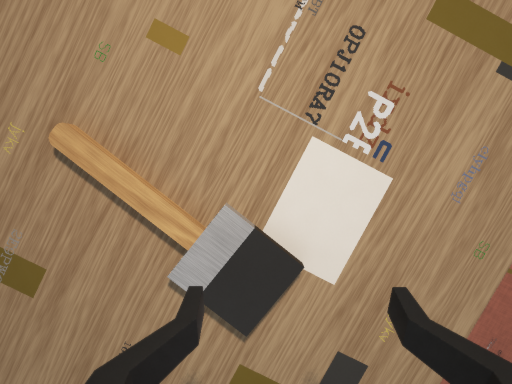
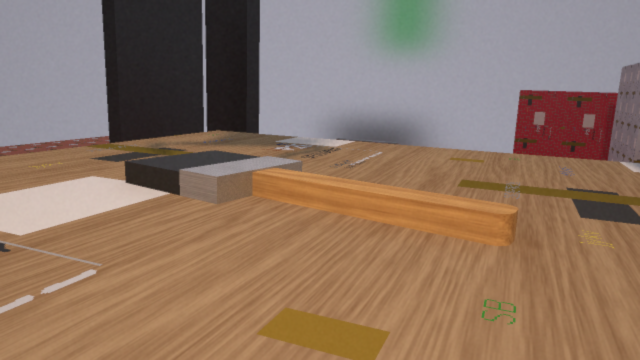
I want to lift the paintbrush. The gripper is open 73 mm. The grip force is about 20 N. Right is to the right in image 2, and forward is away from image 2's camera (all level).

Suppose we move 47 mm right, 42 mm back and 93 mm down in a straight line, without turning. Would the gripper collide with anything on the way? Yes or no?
No
